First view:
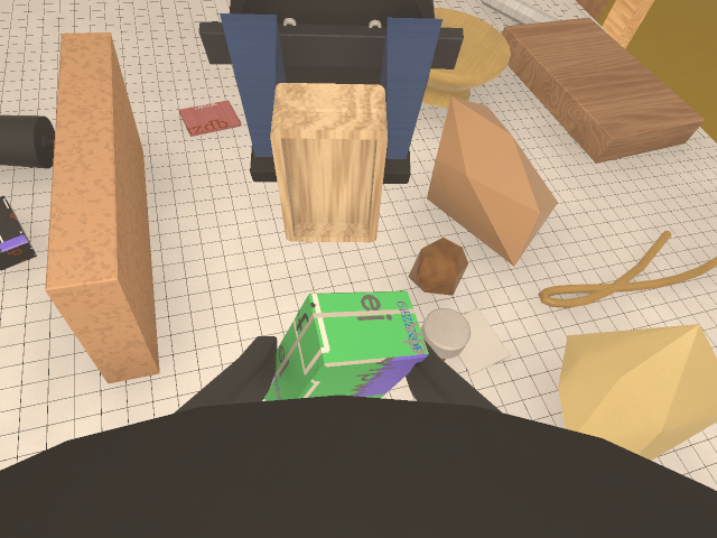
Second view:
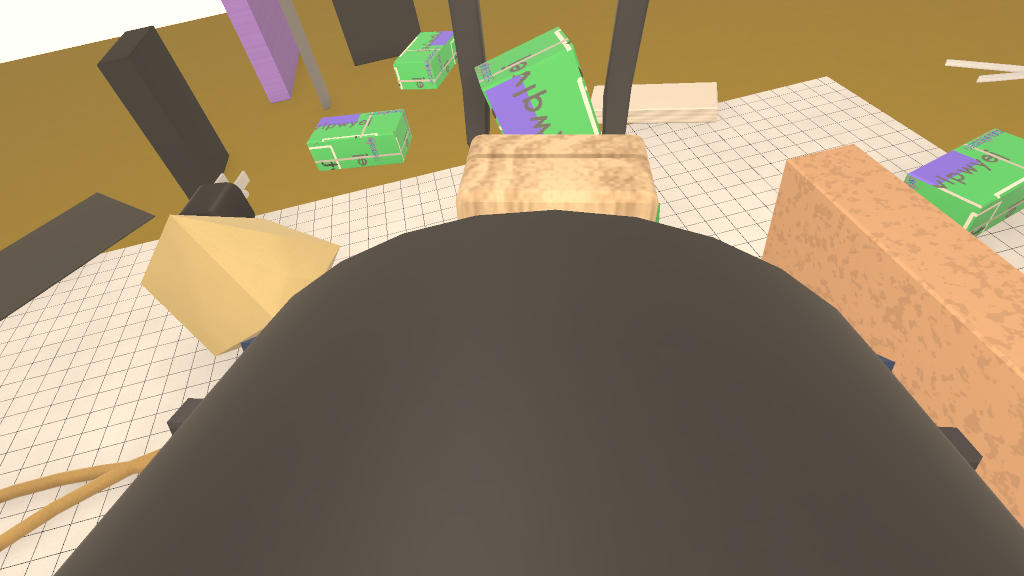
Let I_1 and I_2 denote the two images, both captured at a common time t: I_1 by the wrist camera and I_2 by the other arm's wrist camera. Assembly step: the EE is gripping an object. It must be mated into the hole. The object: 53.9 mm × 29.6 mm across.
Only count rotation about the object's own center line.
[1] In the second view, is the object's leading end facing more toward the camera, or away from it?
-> Toward
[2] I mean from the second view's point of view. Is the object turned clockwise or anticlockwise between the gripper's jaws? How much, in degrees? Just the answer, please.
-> Anticlockwise, 20°
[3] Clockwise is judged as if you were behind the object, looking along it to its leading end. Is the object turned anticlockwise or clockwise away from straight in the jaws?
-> Clockwise
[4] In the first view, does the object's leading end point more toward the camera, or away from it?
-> Away
